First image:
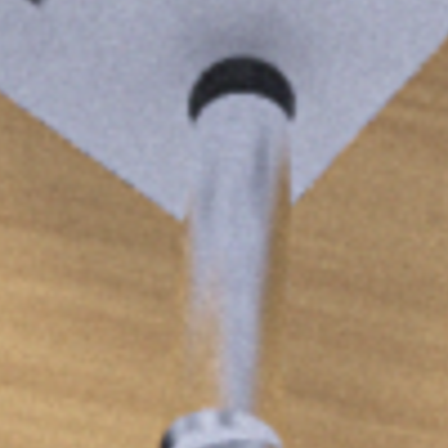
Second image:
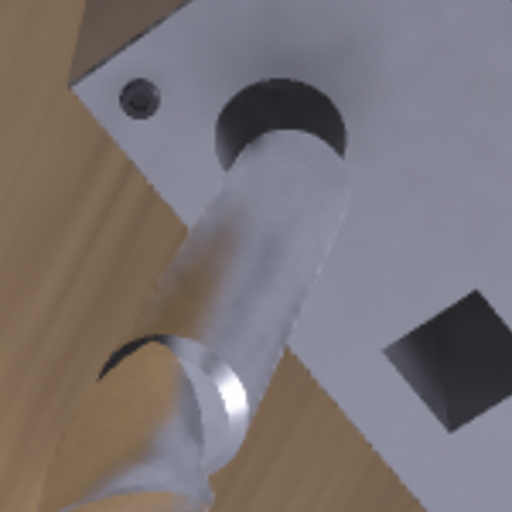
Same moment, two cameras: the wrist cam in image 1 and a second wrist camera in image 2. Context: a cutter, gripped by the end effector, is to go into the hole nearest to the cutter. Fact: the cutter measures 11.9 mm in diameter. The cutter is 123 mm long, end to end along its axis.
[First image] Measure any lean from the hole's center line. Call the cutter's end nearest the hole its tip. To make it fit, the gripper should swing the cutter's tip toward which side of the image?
Left
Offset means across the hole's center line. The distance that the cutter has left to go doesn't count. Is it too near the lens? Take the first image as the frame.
Yes
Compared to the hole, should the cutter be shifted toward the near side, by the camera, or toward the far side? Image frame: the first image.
Toward the far side, 1.2 mm.
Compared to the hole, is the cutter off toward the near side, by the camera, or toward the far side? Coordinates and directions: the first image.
Toward the near side, 1.2 mm.
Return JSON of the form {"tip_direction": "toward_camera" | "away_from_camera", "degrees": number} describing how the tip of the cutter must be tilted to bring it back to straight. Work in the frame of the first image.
{"tip_direction": "away_from_camera", "degrees": 11}
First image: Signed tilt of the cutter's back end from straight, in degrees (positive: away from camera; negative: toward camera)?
+11°
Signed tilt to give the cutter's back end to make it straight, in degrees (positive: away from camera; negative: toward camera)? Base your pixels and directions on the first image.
-11°
